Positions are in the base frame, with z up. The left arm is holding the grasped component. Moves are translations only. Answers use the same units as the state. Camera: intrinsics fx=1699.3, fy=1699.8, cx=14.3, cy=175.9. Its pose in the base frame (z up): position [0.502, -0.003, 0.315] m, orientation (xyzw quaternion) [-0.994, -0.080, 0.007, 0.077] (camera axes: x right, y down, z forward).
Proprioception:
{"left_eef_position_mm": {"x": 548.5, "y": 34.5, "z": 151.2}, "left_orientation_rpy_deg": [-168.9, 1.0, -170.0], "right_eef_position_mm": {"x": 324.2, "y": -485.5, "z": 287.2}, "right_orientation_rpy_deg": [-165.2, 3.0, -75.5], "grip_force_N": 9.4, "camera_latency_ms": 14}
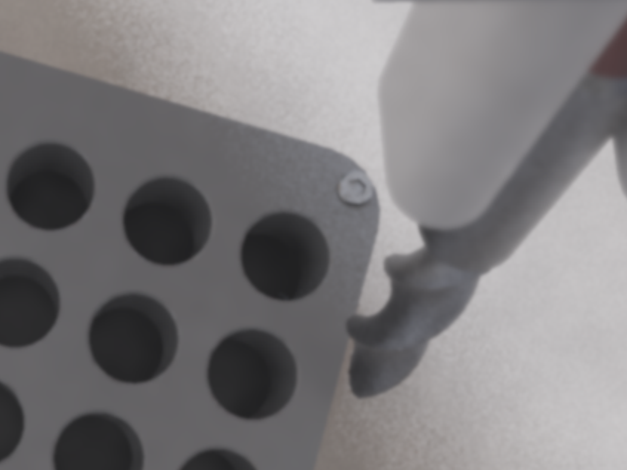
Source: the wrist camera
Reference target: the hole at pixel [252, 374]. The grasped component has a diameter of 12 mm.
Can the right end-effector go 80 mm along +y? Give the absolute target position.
{"x": 324.2, "y": -405.5, "z": 287.2}
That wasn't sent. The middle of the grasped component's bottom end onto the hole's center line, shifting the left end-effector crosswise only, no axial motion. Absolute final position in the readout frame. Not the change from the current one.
{"x": 533.2, "y": 30.7, "z": 151.2}
